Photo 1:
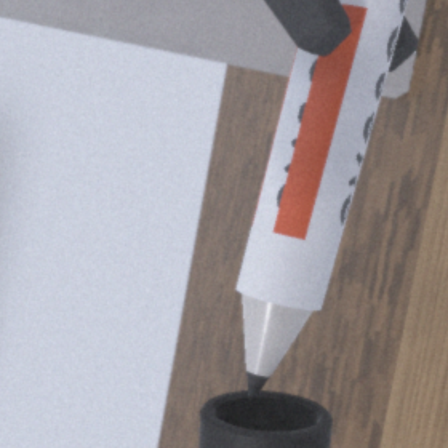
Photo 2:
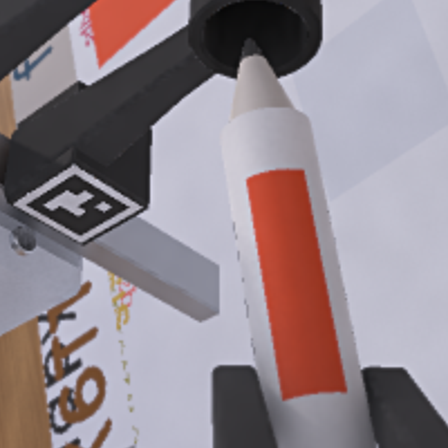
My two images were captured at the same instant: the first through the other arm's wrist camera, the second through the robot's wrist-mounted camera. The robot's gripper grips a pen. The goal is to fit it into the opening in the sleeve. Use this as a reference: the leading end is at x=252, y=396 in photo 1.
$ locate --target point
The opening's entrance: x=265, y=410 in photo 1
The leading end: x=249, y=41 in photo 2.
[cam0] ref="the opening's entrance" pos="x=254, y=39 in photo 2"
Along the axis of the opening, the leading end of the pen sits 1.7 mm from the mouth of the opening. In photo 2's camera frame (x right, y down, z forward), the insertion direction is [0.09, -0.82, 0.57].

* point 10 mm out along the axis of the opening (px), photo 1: x=270, y=332
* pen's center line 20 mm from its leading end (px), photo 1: x=294, y=237
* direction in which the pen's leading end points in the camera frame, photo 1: [-0.20, 0.95, 0.25]
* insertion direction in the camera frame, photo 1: [0.00, 0.96, 0.29]
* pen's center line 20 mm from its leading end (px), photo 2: x=275, y=189
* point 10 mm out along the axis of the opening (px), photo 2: x=253, y=104
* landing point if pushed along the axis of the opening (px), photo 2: x=249, y=30
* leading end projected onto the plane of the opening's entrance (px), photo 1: x=251, y=409
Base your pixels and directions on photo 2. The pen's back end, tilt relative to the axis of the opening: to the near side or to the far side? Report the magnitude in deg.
7.4° to the far side
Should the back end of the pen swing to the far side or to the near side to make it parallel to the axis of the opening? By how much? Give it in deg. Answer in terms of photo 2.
7.4° to the near side
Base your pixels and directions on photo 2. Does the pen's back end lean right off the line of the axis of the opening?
yes
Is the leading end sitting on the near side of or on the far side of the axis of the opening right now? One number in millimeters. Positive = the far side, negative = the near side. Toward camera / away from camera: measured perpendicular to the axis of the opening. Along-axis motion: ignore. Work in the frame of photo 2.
-1.6
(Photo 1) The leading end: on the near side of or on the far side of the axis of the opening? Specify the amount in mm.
0.3 mm to the far side
